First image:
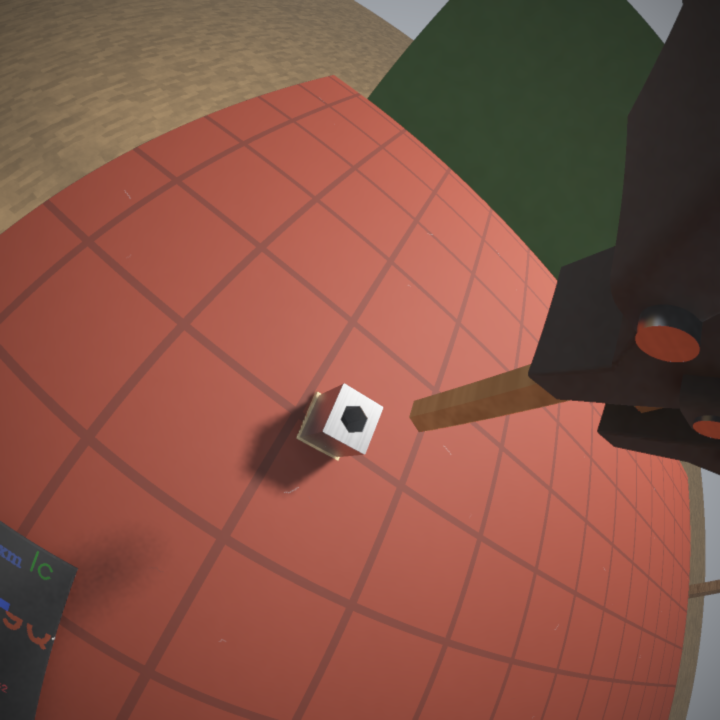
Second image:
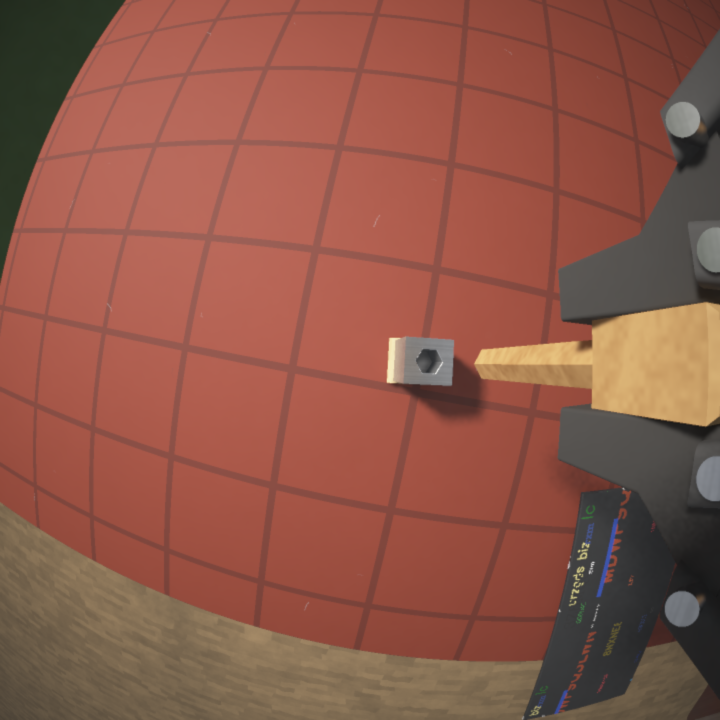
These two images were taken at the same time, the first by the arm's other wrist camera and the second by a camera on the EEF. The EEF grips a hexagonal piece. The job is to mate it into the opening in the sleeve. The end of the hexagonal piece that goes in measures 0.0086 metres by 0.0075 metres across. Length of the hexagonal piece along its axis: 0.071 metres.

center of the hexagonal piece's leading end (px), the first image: [423, 415]
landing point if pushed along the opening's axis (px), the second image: [444, 363]
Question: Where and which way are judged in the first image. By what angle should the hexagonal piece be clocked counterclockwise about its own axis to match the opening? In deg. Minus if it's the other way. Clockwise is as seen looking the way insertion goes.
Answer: -3
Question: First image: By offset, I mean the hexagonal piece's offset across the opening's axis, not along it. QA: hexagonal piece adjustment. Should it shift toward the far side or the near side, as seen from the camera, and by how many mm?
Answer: Far side, 4 mm
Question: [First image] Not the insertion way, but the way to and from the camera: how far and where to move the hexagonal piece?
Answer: 4 mm farther from the camera
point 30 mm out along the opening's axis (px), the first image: [408, 403]
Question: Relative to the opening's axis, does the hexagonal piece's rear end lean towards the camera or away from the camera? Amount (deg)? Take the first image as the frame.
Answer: 0°
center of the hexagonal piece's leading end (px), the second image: [489, 364]
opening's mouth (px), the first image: [354, 418]
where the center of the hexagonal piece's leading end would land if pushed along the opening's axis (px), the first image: [346, 433]
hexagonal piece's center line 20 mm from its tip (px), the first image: [485, 400]
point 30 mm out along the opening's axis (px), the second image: [457, 360]
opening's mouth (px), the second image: [429, 361]
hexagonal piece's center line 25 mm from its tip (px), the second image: [538, 364]
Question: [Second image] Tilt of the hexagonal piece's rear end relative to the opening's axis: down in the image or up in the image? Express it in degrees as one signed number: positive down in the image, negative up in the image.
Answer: 0
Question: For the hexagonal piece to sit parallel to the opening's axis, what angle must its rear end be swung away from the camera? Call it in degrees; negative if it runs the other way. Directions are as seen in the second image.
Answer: 0
